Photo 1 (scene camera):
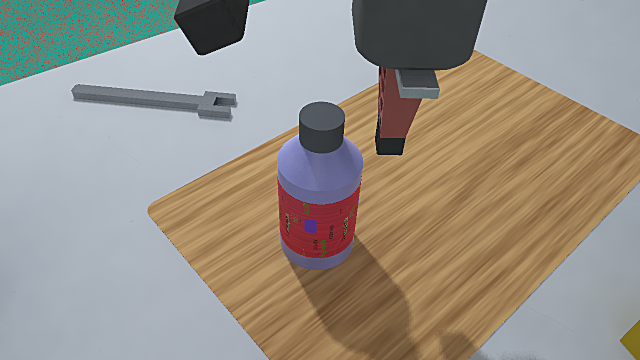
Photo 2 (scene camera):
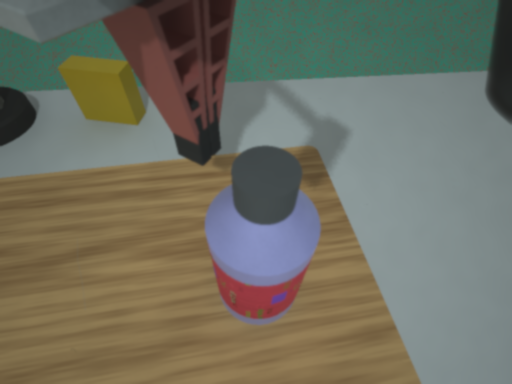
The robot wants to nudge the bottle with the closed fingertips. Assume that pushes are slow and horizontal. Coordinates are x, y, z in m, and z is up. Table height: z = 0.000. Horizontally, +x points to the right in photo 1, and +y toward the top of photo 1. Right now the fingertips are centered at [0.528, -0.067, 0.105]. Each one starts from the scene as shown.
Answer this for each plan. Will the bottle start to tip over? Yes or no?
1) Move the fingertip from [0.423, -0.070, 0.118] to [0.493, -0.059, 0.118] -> Yes
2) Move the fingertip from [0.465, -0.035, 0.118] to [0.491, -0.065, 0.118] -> Yes
